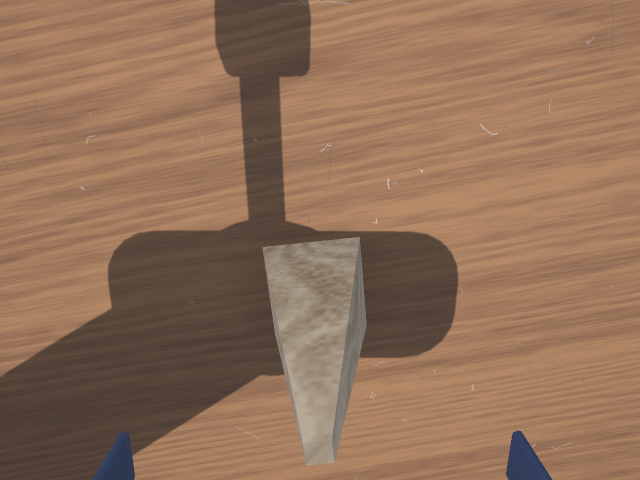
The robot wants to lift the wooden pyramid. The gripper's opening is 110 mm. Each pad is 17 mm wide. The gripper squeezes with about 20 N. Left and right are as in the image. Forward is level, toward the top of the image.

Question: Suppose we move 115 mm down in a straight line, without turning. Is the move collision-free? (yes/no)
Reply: no
